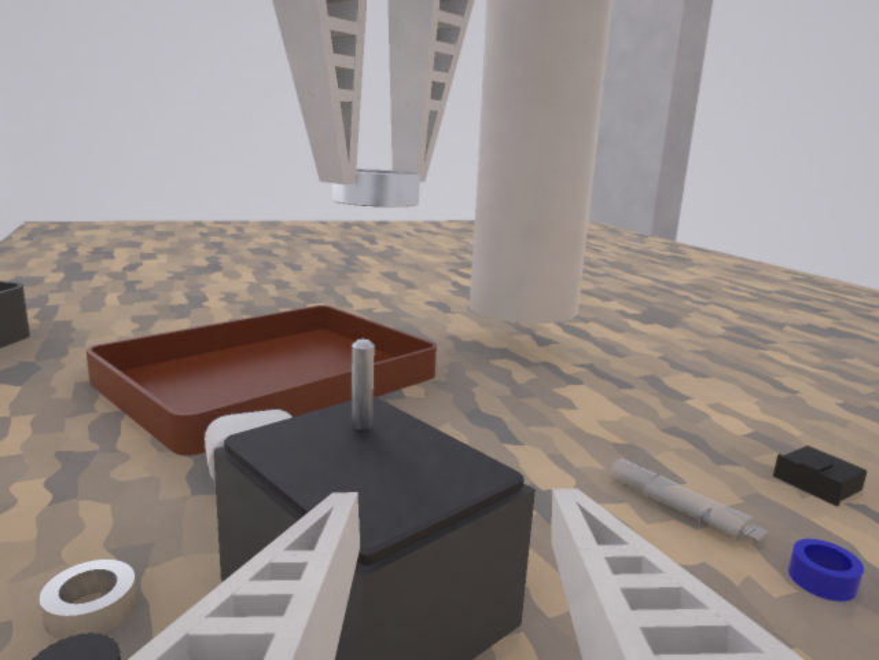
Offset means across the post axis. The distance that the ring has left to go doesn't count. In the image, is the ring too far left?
No

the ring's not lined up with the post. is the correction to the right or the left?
to the left

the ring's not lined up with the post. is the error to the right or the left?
to the right
